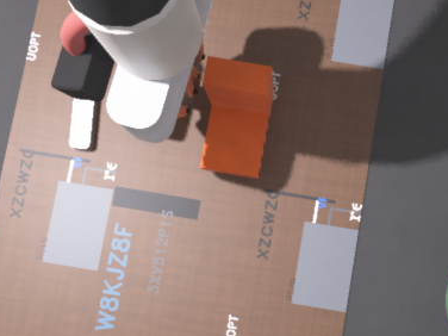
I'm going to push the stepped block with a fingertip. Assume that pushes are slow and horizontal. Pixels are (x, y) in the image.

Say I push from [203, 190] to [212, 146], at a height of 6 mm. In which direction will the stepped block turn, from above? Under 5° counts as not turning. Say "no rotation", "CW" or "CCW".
CW
